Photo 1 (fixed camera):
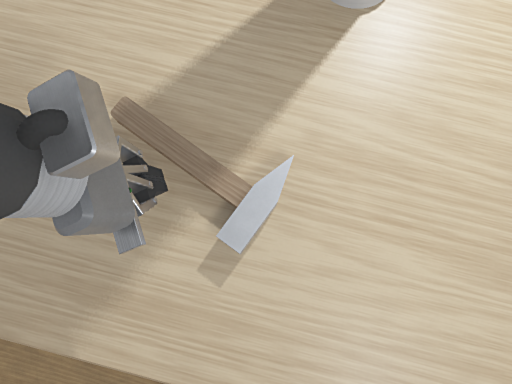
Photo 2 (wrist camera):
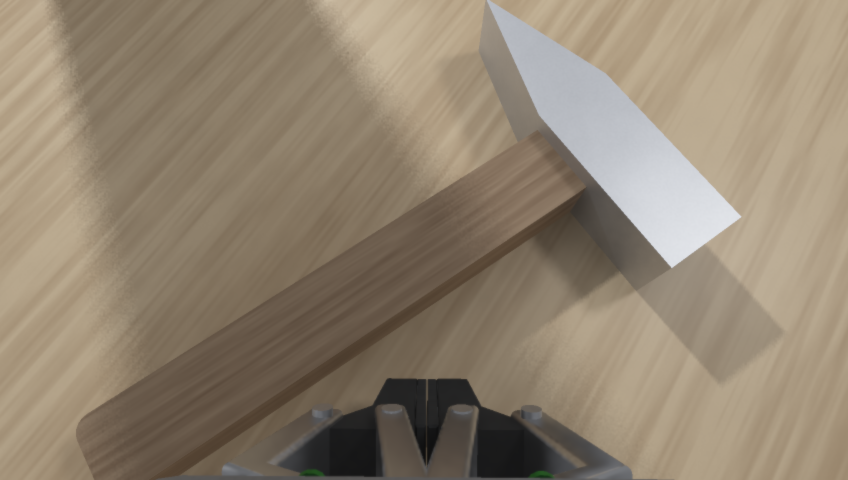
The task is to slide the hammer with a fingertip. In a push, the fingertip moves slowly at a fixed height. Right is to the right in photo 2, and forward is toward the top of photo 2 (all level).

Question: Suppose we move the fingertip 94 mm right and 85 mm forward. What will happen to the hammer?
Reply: It slides, and turns counterclockwise by about 55° (seen from above).

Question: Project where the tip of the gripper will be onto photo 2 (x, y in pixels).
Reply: (712, 134)
